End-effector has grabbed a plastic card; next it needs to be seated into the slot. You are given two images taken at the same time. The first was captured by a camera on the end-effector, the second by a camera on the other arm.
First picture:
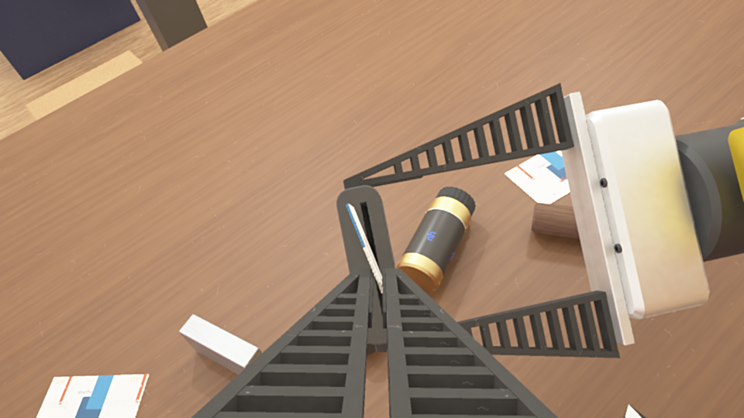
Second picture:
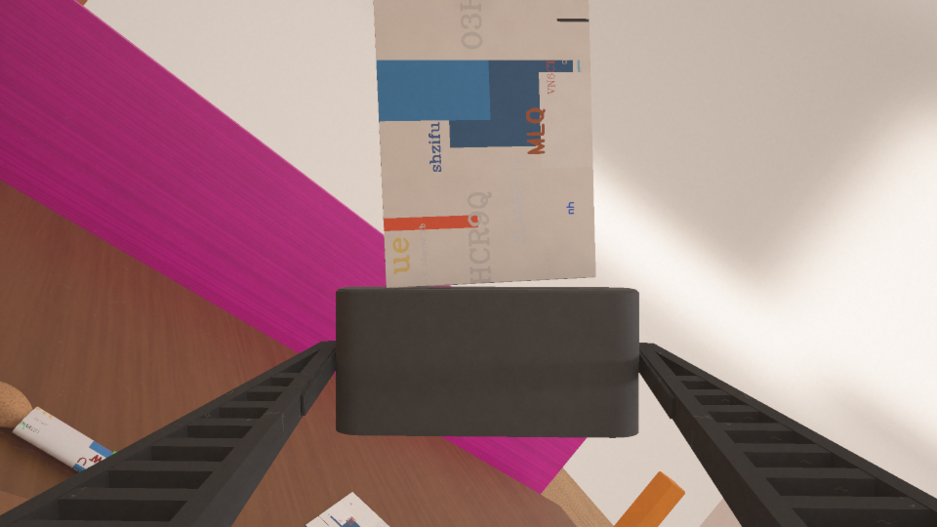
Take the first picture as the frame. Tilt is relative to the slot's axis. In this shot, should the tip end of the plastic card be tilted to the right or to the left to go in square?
It should be tilted to the right.

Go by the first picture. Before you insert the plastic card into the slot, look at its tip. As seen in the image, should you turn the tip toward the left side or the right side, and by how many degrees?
The right side, 4 degrees

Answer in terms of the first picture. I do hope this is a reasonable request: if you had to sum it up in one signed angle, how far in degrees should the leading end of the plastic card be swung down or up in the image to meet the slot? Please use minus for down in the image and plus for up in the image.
-2°

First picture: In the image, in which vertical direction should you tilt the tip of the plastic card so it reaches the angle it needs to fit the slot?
Down

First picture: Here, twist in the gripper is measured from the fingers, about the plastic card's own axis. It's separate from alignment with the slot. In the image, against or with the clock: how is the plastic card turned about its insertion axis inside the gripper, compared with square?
against the clock

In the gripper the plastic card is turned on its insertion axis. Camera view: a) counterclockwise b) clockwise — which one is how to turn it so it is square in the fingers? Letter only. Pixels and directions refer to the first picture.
b

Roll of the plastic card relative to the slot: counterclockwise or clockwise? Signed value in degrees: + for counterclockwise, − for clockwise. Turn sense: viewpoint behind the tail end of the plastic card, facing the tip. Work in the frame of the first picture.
11

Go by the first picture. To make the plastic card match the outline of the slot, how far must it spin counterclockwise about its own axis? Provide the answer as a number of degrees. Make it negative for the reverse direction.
-11

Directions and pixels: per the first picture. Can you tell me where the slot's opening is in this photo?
(374, 260)

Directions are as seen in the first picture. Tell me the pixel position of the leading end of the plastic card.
(374, 260)

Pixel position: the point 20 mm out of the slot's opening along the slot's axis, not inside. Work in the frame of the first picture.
(372, 262)

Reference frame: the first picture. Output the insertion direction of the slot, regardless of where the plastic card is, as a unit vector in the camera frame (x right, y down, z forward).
[0.05, 0.04, 1.00]

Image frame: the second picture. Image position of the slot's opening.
(493, 288)

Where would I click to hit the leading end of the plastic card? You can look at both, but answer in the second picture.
(493, 282)

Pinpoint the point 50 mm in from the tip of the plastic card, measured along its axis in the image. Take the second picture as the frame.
(486, 82)

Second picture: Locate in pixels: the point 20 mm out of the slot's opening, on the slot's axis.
(494, 209)

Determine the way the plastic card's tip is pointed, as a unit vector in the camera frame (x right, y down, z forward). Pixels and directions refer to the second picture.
[0.04, 1.00, 0.06]

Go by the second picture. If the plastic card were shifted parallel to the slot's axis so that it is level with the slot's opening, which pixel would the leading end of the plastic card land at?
(493, 288)

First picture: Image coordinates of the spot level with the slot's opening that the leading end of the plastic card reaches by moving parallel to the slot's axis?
(374, 260)

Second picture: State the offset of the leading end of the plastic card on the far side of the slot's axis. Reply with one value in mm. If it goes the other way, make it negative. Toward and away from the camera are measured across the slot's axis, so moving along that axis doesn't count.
0.1

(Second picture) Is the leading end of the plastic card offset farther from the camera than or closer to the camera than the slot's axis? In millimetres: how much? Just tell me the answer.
farther, 0.1 mm
